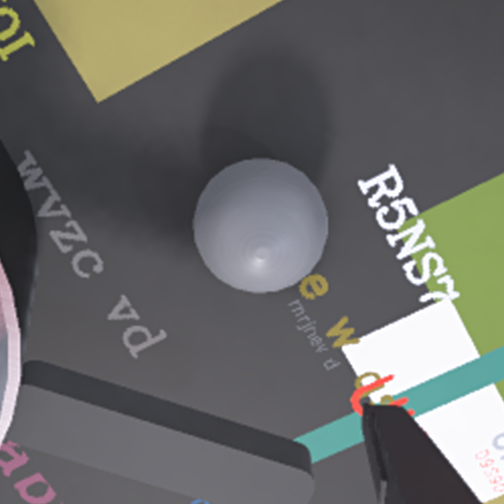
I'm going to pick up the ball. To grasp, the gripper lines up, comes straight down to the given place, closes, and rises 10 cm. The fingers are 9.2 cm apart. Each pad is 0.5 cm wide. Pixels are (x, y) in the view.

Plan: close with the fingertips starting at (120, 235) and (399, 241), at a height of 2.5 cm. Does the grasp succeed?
Yes.
